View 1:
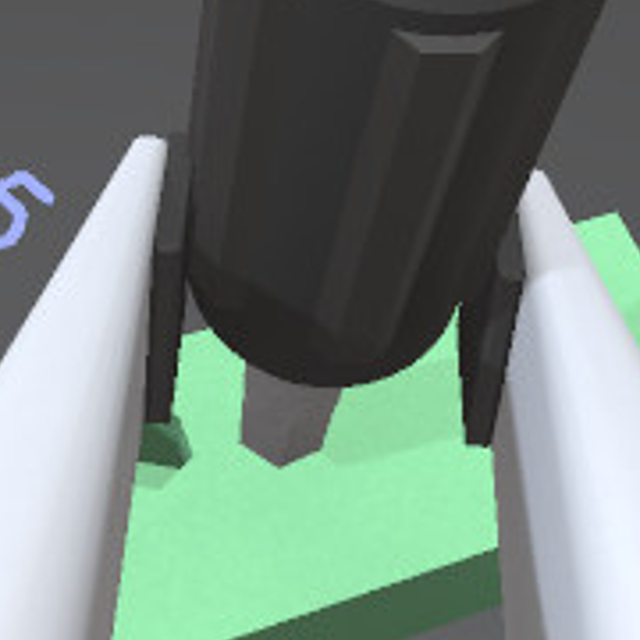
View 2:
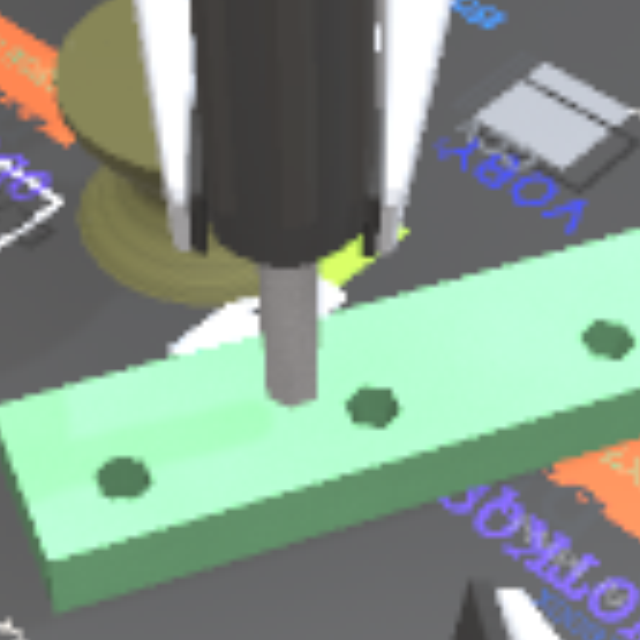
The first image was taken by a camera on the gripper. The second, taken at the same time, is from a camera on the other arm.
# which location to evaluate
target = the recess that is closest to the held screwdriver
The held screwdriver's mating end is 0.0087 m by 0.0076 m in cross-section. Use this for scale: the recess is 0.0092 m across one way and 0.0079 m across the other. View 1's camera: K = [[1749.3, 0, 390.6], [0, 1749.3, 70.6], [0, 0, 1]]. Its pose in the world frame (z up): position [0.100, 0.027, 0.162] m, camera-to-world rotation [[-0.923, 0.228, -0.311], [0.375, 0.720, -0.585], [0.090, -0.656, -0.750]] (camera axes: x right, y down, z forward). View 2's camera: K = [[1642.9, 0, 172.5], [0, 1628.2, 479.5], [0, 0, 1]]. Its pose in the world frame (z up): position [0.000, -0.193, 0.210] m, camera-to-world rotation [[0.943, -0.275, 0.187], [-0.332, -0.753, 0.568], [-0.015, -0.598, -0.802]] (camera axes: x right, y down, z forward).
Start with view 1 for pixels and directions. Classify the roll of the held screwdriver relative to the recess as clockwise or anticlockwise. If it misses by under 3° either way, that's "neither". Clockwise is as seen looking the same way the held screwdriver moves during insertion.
clockwise

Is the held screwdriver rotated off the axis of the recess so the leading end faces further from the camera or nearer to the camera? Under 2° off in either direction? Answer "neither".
further

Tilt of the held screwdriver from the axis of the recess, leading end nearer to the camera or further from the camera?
further

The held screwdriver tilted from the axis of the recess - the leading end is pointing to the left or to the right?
left

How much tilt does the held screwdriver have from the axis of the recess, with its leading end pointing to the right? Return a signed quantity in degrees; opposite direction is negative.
-3

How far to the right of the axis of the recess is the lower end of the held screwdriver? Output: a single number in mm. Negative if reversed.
12

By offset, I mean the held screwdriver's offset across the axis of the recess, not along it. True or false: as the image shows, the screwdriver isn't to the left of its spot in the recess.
True

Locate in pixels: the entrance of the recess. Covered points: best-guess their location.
(145, 448)

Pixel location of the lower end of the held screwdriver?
(281, 426)

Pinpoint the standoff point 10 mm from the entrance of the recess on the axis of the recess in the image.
(143, 392)

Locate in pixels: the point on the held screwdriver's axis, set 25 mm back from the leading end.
(313, 305)

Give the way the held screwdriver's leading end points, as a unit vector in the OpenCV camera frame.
[-0.15, 0.55, 0.82]

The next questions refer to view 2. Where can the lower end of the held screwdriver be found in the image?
(292, 391)

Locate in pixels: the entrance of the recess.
(372, 407)

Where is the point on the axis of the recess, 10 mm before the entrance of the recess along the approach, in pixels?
(378, 364)

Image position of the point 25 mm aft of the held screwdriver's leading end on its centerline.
(288, 263)

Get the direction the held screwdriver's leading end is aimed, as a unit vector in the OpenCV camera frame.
[0.07, 0.69, 0.72]

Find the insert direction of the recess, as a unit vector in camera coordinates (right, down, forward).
[0.02, 0.60, 0.80]

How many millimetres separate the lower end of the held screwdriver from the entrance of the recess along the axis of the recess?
4 mm

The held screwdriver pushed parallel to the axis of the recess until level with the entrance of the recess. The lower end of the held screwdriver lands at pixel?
(291, 408)

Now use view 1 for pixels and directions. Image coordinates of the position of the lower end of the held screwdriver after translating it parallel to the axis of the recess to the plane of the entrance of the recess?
(279, 447)

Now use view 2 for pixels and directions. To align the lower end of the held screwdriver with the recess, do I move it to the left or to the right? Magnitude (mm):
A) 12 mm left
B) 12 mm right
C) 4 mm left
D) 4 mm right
B

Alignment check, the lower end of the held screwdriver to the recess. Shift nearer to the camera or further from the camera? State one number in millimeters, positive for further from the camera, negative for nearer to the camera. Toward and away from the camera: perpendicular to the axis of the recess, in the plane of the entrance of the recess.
2

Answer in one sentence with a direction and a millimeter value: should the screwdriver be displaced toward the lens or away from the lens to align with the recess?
It should be displaced 2 mm away from the lens.
